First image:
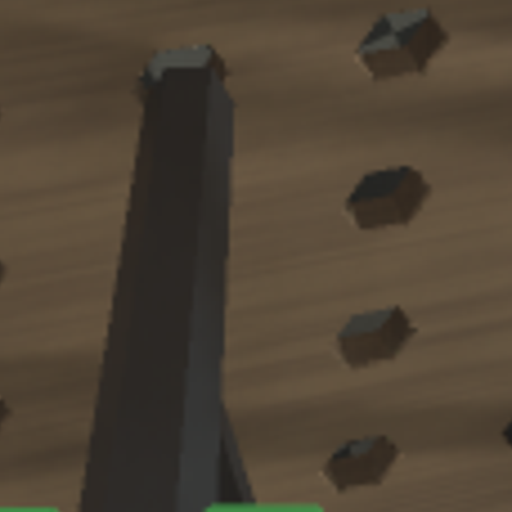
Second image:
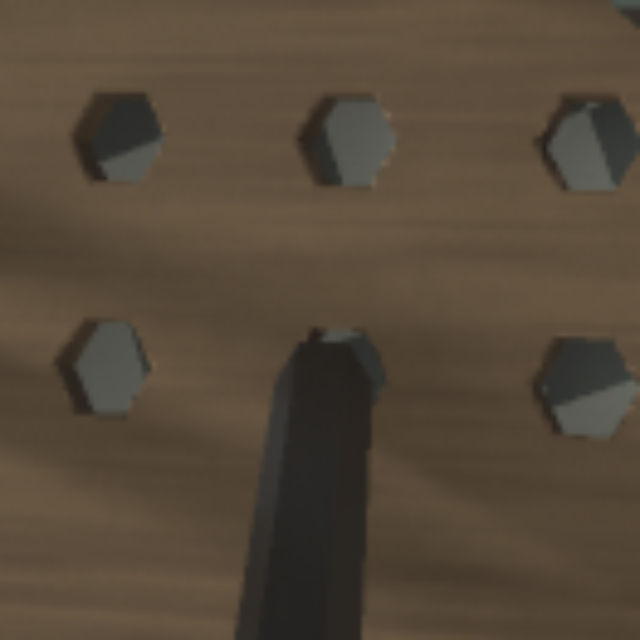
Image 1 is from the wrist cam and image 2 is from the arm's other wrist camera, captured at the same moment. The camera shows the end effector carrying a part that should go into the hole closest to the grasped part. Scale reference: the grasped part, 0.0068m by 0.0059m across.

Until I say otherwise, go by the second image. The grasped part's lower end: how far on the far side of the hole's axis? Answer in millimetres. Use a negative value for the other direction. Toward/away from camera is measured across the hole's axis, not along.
0.0
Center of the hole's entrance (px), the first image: [181, 83]
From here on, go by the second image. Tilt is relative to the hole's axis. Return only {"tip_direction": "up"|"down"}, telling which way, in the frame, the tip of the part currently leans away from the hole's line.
{"tip_direction": "up"}
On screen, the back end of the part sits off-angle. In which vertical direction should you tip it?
Up
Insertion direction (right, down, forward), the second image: [0.29, 0.21, 0.93]
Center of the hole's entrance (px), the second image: [335, 376]
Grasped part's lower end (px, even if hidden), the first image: [189, 101]
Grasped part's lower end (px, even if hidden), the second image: [323, 380]
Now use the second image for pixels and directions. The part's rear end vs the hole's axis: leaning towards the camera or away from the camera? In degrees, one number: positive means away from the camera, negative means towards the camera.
-17
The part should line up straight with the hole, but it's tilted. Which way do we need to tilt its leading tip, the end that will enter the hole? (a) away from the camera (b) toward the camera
b
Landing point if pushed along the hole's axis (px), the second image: [334, 381]
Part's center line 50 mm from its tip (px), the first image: [152, 457]
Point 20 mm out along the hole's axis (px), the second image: [234, 370]
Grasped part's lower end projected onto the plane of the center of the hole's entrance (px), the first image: [181, 80]
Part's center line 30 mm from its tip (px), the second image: [303, 580]
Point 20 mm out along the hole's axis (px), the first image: [253, 278]
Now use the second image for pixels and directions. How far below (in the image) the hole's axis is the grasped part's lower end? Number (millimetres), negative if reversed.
0.3
